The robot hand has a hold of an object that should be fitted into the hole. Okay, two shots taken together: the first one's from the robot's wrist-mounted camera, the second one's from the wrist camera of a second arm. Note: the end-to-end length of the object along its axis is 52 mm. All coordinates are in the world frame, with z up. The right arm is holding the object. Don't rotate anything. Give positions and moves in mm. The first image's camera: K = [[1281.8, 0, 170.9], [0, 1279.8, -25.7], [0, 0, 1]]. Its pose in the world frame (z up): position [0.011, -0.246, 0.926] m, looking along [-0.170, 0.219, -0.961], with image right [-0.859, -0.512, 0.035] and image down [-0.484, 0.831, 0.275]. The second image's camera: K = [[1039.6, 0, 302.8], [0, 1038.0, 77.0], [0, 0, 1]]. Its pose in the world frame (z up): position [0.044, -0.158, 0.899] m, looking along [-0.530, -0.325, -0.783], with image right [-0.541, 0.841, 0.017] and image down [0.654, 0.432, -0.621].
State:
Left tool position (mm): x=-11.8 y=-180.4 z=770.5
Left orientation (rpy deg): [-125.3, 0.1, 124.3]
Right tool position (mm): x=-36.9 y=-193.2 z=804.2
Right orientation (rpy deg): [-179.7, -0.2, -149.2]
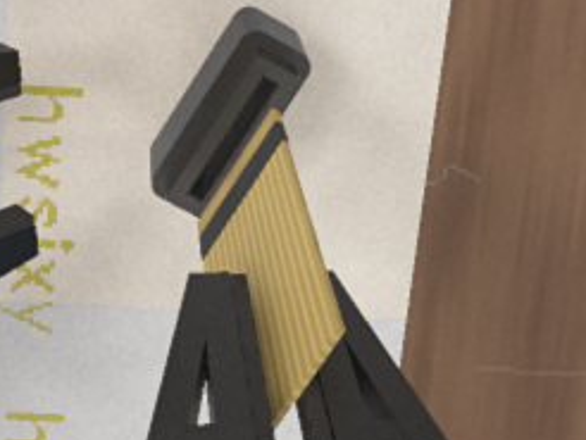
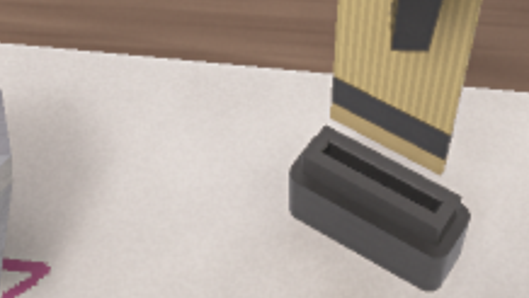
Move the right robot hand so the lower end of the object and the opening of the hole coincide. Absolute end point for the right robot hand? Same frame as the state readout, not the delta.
x=-36.9 y=-193.3 z=795.7
